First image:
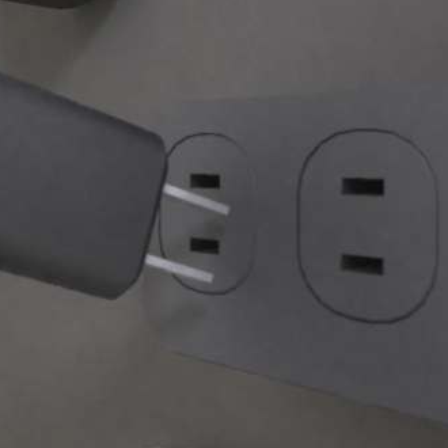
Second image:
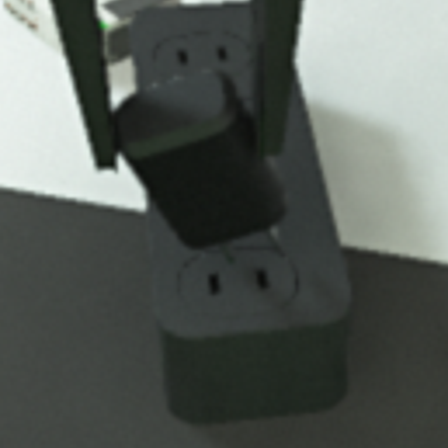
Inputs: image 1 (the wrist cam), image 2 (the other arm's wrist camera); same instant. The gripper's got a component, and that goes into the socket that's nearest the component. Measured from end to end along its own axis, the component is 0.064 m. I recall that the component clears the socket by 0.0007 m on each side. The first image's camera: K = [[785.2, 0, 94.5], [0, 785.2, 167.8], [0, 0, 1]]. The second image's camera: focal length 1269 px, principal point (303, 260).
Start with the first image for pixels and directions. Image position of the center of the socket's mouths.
(204, 213)

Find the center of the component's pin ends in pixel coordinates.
(211, 244)

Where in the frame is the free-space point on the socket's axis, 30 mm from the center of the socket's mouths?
(87, 221)

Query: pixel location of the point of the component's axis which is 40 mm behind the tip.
(20, 180)

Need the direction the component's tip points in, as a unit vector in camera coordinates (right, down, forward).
[0.85, 0.30, 0.44]

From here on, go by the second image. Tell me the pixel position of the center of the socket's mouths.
(238, 281)

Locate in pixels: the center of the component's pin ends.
(253, 247)

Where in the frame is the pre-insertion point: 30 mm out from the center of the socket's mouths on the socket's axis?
(235, 196)

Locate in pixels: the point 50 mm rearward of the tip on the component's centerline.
(190, 141)

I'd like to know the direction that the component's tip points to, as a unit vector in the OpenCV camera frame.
[0.26, 0.48, 0.84]

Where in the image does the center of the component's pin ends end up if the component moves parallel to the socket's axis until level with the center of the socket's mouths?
(254, 261)

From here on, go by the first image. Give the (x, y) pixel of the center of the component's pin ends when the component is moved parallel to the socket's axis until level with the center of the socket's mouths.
(230, 242)

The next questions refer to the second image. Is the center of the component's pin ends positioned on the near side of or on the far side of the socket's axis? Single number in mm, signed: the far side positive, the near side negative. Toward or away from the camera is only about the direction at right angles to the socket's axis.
7.1

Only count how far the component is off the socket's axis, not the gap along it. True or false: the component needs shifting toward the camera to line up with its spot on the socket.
True

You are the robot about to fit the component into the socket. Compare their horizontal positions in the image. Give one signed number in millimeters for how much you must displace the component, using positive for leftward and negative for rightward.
+4.4 mm

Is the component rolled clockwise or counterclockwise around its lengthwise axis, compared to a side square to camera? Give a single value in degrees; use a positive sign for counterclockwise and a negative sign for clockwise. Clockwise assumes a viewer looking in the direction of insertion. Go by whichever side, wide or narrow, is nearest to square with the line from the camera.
-17

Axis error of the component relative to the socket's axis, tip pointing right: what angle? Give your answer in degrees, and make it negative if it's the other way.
16

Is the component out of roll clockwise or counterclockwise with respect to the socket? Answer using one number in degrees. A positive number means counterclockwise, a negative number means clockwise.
0

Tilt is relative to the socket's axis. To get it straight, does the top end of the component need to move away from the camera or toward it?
Away

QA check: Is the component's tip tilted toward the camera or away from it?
The tip is tilted 15° away from the camera.

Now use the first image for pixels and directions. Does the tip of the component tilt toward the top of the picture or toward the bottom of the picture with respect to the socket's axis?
Down

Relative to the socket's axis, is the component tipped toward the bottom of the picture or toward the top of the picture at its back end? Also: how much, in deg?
Up, 19°
